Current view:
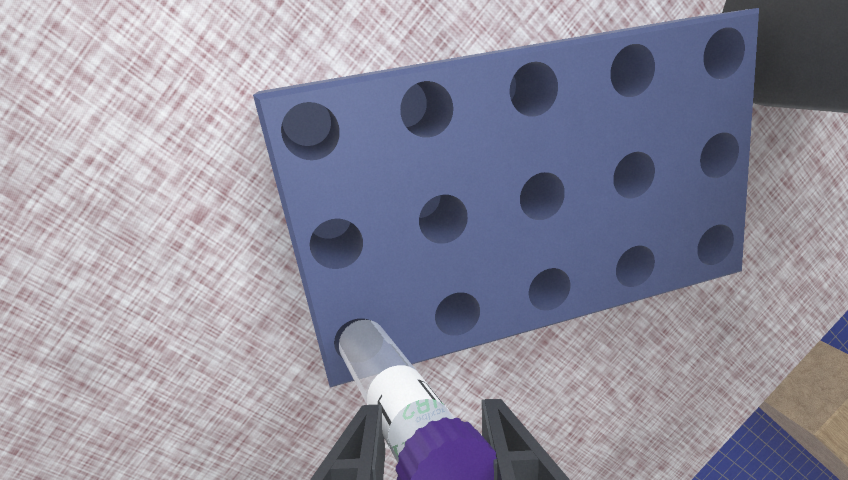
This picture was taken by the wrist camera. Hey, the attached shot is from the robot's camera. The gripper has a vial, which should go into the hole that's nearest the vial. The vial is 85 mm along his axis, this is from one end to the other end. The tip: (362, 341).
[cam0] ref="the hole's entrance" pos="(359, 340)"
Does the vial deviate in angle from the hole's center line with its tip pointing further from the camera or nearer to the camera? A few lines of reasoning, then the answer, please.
If it were straight, the vial would be seen about 30° from end-on
It's seen about 26° from end-on
Its back end leans 30 - 26 = 4° nearer to the camera, so its tip points further from the camera
Answer: Further
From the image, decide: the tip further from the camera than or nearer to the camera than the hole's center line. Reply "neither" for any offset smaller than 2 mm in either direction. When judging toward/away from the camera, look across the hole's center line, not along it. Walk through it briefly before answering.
Tip at (362, 341), hole at (359, 340)
Gap along the axis ≈ 8.8 mm
Pushed straight in, it lands at (359, 330)
Its miss has a component of 9.5 px nearer to the camera
Scale that way ≈ 2.26 px/mm
Offset = 9.5 / 2.26 = 4.2 mm
Answer: Nearer
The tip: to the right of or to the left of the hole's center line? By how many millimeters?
1.0 mm right
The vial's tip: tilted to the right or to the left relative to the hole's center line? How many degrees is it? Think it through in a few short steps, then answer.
Tip at (362, 341)
50 mm back along its center line: (405, 407)
If it were straight, that would be at (386, 427)
The difference has a component of 23.7 px to the right
At about 3.57 px/mm, that's 23.7 / 3.57 = 6.6 mm
Its back end leans asin(6.6 / 50) = 8° that way, so its tip points to the left
Answer: 8° left
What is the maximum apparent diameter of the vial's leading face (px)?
44
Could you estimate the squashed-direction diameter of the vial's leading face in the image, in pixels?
39
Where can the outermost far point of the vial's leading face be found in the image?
(367, 360)
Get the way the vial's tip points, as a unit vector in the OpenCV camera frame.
[-0.35, -0.19, 0.92]
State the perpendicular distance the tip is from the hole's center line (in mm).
4.3
